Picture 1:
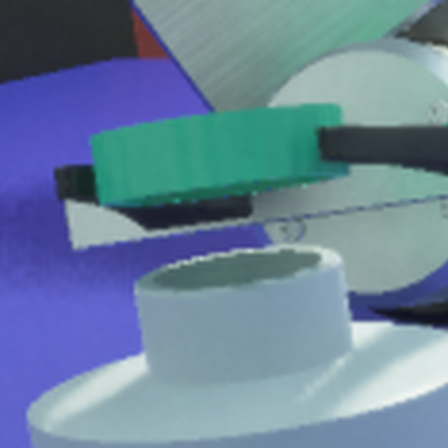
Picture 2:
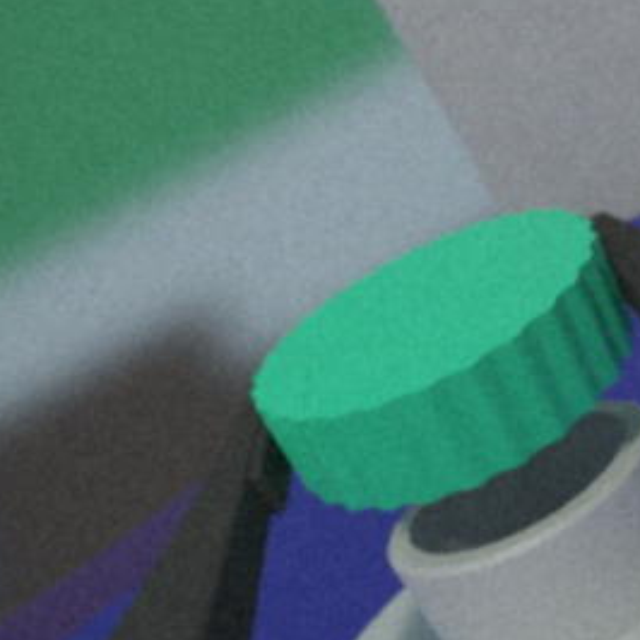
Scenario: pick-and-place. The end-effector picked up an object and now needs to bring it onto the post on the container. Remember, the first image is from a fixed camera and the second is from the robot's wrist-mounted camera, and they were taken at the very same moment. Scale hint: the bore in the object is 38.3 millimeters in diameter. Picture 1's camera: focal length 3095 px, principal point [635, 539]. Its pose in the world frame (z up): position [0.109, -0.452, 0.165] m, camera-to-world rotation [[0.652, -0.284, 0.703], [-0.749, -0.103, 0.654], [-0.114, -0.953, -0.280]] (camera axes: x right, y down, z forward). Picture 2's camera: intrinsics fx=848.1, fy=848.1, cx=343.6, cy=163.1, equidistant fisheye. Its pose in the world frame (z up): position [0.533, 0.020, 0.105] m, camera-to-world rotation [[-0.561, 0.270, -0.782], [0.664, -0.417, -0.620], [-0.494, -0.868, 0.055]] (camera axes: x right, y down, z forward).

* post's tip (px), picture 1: [237, 268]
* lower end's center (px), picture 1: [226, 190]
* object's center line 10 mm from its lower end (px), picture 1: [217, 132]
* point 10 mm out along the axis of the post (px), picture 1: [228, 212]
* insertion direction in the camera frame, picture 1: [0.11, 0.95, 0.28]
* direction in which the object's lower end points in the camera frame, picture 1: [0.13, 0.99, 0.08]
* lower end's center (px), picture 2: [462, 387]
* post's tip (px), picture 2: [515, 479]
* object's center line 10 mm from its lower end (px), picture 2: [425, 318]
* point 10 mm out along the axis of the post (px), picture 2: [477, 412]
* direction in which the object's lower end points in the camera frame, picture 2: [0.46, 0.87, 0.15]
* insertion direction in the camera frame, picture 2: [0.49, 0.87, -0.05]
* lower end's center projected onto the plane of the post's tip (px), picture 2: [515, 480]
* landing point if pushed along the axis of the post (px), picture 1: [238, 268]
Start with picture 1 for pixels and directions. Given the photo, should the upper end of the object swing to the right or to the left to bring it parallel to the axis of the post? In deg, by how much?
left, 1°
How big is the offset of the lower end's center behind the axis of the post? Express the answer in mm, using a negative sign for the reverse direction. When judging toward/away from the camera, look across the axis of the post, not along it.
+0.1
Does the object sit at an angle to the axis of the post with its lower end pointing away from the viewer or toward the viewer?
toward
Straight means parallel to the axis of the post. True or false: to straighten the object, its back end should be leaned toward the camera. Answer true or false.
true
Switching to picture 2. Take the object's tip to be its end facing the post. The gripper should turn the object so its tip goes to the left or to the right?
So the tip goes to the right.
